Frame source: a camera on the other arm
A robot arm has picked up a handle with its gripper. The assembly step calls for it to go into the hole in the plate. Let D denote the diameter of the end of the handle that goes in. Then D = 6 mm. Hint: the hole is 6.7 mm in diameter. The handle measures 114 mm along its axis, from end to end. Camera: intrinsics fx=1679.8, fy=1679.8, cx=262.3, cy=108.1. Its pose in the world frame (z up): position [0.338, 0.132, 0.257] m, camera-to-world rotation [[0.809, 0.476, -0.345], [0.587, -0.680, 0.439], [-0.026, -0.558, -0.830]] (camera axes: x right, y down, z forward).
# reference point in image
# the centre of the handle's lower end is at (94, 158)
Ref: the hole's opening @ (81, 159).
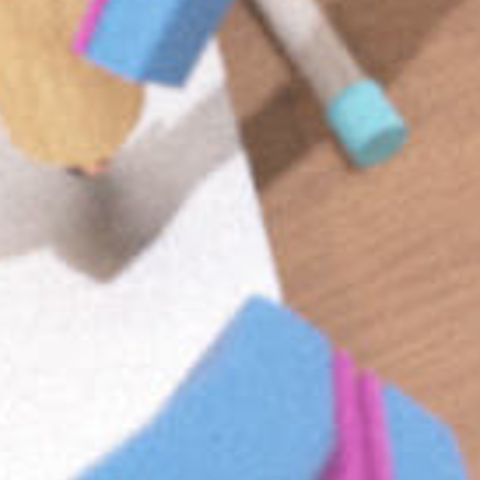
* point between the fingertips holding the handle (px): (34, 26)
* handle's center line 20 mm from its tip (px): (71, 95)
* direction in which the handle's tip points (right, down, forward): [0.09, 0.51, 0.86]
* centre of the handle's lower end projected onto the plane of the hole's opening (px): (96, 168)
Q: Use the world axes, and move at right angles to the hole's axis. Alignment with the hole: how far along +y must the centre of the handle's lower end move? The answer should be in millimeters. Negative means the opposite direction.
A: -0.1
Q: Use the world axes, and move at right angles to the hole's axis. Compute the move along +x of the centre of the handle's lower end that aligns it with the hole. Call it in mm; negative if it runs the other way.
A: -3.2
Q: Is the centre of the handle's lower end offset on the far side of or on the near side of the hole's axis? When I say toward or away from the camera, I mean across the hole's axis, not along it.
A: near side
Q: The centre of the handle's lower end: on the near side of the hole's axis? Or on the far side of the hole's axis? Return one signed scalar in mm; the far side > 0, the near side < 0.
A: -2.4
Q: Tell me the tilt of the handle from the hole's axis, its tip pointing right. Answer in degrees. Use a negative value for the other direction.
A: 5
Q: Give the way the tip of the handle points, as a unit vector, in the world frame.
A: [0.02, 0.09, -1.00]
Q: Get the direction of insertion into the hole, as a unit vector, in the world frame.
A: [0.00, 0.00, -1.00]
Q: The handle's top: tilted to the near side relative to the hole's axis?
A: yes
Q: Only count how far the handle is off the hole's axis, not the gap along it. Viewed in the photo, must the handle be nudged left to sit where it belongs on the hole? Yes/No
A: Yes
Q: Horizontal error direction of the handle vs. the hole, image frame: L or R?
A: R
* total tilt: 5°
